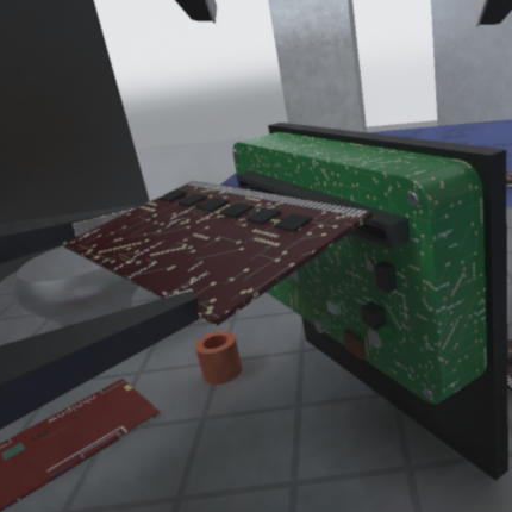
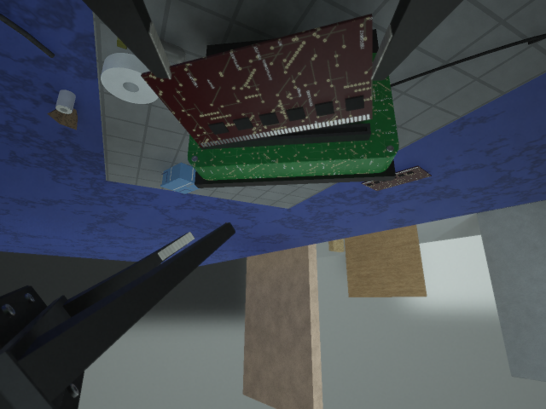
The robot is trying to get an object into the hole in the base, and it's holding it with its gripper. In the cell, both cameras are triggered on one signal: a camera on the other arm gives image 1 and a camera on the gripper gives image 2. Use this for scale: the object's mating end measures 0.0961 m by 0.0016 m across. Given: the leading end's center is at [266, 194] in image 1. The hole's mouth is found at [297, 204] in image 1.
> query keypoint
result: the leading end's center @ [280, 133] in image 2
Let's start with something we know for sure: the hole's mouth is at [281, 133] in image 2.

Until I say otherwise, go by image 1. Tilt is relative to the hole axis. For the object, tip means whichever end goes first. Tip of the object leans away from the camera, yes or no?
Yes

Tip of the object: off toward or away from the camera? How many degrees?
Away, 7°

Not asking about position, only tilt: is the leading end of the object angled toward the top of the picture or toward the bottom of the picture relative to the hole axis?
up

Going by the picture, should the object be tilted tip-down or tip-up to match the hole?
tip-down

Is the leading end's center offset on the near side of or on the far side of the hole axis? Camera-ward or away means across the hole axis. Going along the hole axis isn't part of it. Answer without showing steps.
near side

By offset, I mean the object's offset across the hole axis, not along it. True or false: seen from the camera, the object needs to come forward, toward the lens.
False

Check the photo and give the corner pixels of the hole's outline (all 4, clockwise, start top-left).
[239, 180], [383, 229], [384, 239], [241, 187]

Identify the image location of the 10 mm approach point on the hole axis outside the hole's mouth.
[273, 212]

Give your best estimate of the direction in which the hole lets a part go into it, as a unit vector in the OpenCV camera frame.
[0.80, -0.31, 0.52]

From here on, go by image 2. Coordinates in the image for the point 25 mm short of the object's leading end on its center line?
[265, 100]

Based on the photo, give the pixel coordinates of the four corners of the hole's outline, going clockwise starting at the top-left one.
[203, 136], [364, 126], [365, 131], [202, 140]

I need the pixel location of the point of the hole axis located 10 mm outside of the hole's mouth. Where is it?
[279, 124]

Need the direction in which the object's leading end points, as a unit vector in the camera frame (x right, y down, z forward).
[0.29, 0.43, 0.86]

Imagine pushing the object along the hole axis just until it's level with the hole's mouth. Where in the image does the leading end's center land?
[281, 143]

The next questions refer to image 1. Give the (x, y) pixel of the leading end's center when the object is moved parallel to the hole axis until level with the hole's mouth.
[294, 186]

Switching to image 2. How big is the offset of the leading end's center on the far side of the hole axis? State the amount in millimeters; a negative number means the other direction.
-6

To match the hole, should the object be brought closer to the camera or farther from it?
Farther
